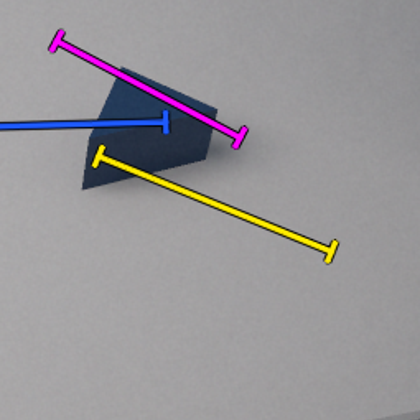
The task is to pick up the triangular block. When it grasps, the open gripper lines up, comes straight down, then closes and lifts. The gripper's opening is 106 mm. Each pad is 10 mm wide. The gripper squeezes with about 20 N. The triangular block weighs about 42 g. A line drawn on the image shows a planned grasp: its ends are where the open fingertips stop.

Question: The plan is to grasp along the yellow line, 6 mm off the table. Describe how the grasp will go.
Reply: A finger hits the triangular block on the way in.
